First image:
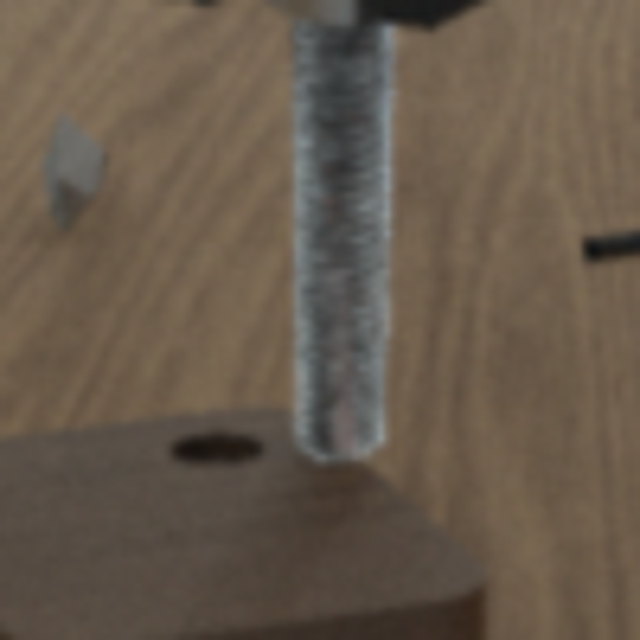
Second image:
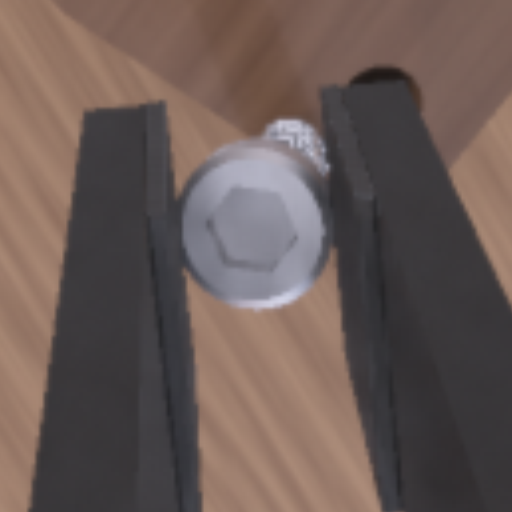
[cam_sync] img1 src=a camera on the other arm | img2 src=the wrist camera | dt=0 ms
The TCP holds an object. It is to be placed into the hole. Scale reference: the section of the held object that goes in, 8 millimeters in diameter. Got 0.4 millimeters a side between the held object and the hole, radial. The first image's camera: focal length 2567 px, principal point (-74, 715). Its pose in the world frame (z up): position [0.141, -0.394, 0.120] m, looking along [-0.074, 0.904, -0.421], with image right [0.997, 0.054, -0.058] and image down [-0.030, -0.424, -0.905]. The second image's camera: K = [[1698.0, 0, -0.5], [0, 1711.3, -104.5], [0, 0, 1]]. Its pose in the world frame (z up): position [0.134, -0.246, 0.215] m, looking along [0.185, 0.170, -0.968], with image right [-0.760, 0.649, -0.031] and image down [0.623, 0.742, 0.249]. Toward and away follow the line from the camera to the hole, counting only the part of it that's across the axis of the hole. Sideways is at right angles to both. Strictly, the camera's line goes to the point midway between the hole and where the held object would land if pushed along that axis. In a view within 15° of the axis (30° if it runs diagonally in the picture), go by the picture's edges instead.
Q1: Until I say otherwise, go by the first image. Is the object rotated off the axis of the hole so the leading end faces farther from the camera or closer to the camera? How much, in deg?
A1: Farther, 20.1 degrees
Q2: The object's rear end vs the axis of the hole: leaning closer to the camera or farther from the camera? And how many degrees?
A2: Closer, 20.1 degrees
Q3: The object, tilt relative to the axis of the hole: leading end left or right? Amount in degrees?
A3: Right, 0.7 degrees
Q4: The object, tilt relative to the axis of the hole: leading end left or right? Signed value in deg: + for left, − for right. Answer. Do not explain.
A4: -0.7
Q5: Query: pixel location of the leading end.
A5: (339, 438)
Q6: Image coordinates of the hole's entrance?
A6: (216, 448)
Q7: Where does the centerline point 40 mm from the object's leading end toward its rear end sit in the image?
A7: (342, 41)
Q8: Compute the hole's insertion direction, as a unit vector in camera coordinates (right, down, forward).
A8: [0.06, 0.91, 0.42]
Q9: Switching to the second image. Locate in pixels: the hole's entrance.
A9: (381, 104)
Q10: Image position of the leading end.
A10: (290, 155)
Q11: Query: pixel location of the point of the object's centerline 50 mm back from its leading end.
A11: (254, 223)
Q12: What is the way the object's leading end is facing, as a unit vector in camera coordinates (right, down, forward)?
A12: [0.22, 0.04, 0.97]
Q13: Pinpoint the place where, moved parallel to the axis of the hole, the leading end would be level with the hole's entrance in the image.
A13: (289, 150)
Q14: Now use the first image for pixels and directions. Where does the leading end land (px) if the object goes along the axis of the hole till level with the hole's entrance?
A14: (339, 452)
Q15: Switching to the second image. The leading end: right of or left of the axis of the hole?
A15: Left
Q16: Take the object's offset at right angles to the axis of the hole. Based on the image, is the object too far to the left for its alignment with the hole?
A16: Yes
